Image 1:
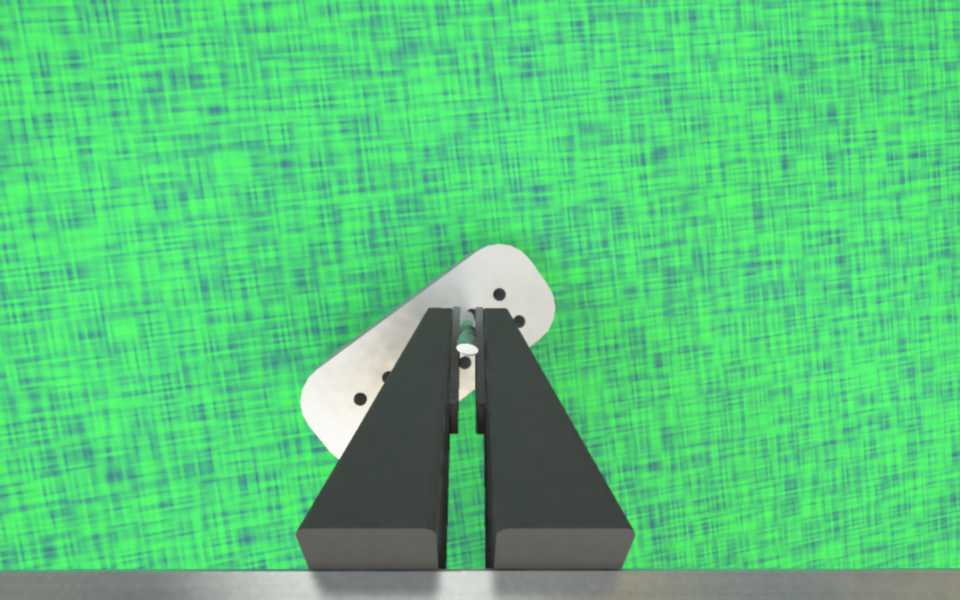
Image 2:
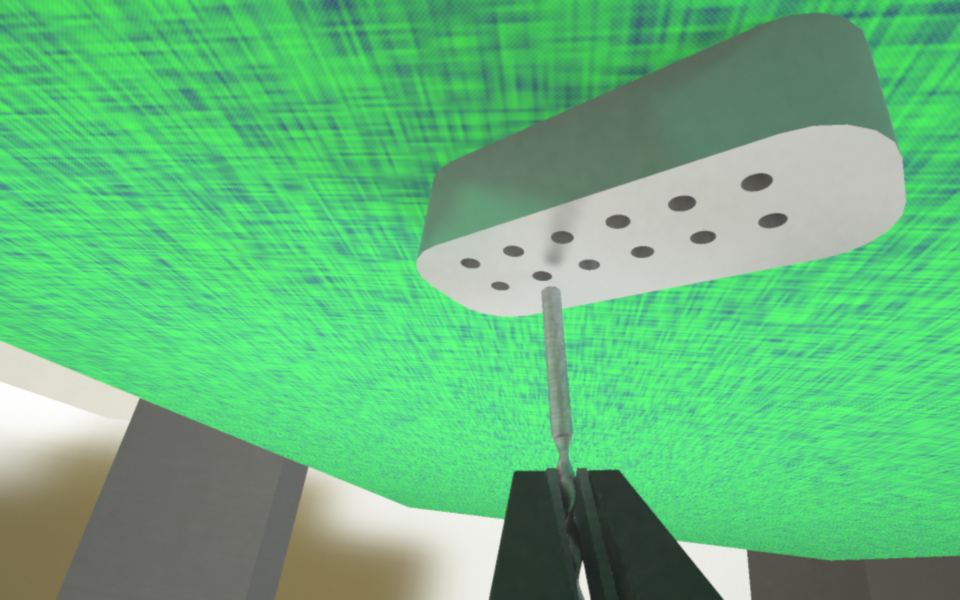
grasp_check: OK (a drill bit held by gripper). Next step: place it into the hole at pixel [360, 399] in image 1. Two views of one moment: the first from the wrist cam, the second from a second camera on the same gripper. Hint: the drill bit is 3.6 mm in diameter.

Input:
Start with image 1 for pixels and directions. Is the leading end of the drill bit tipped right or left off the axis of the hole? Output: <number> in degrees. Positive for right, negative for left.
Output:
8
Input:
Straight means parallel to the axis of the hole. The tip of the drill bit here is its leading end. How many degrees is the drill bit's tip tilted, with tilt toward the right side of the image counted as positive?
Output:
8°
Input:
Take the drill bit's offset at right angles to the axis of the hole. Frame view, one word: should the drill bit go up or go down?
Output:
down
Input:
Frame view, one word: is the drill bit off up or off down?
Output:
up
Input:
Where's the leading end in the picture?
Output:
(467, 317)
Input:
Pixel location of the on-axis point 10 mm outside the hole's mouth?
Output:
(357, 408)
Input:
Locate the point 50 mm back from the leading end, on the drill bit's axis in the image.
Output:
(467, 341)
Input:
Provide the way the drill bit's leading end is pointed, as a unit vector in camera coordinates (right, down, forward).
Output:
[-0.02, -0.06, 1.00]
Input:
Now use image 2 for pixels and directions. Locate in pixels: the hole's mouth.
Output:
(772, 220)
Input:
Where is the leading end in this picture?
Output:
(550, 289)
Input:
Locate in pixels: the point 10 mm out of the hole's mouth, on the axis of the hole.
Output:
(781, 281)
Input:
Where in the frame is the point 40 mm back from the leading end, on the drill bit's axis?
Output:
(569, 525)
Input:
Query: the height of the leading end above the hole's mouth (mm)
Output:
3 mm
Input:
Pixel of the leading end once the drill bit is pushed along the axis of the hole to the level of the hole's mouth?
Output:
(551, 275)
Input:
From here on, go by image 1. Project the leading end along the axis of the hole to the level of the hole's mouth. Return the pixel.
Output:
(466, 316)
